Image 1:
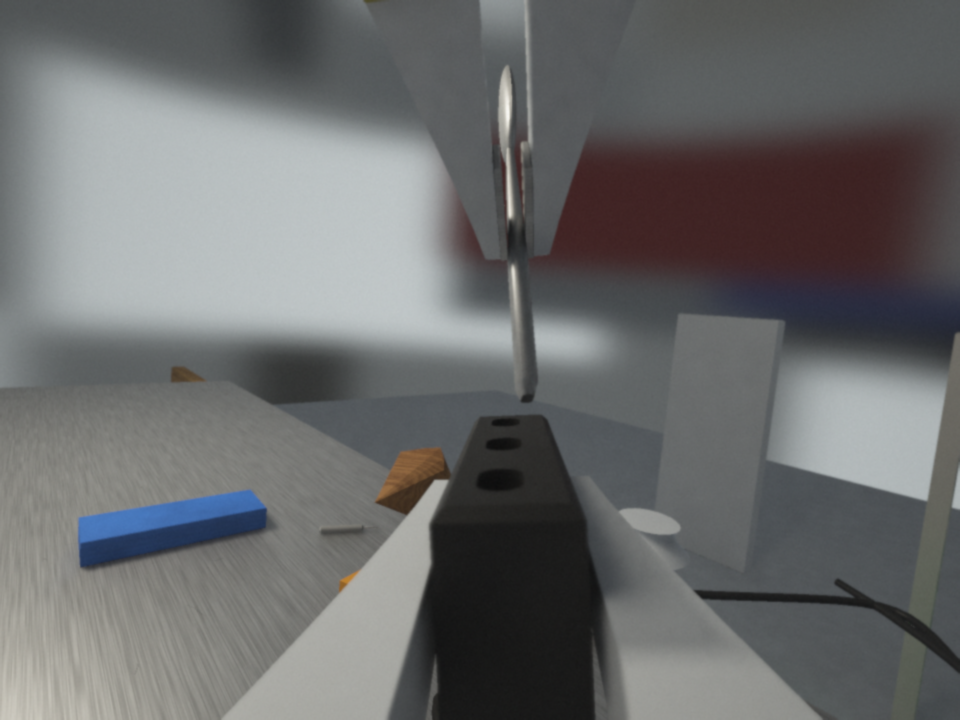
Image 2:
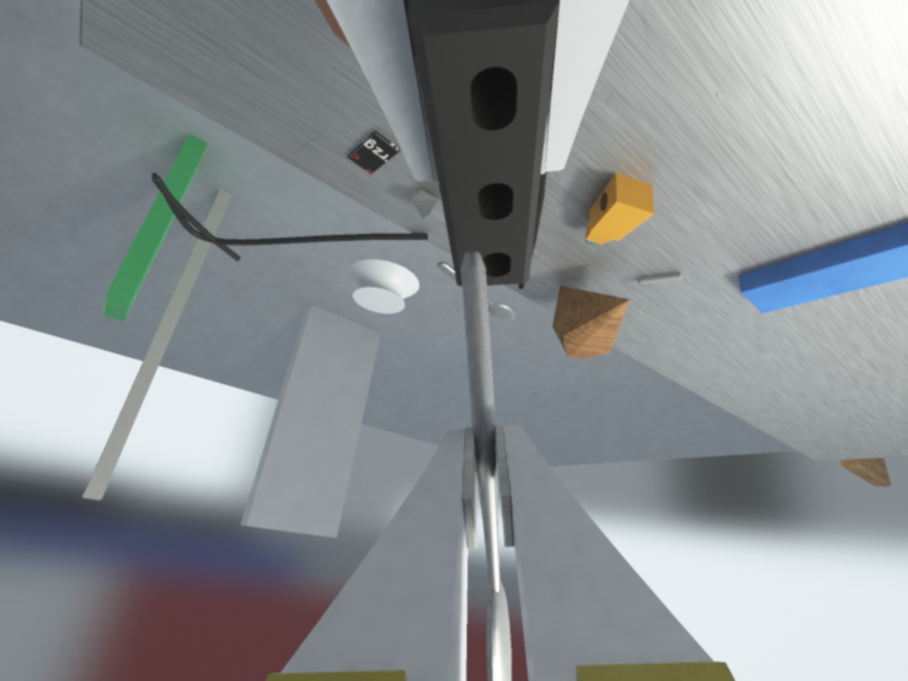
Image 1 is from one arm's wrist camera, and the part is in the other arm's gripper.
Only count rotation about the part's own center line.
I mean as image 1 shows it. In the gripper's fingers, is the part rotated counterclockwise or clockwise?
Clockwise
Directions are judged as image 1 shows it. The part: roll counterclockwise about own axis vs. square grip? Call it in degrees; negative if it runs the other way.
-8
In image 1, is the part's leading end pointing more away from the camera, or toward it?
Toward
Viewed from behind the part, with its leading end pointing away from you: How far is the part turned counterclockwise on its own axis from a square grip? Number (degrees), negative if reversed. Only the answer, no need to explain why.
8
